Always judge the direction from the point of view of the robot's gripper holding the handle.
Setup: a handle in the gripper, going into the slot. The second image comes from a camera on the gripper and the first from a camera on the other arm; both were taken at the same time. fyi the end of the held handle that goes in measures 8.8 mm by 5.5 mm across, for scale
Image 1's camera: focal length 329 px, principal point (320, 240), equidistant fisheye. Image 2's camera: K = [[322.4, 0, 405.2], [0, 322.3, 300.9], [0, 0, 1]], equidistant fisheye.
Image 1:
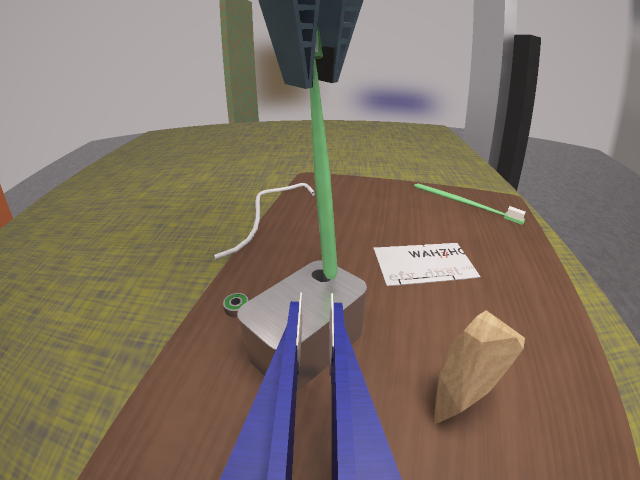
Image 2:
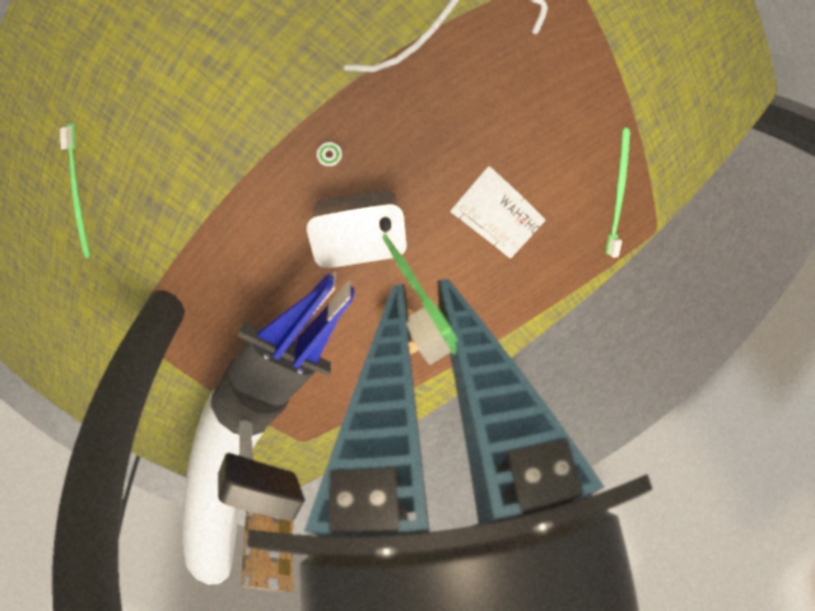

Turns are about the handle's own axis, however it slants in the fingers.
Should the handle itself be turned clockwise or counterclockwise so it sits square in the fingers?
Clockwise
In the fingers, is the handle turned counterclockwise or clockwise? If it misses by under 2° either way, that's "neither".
Counterclockwise
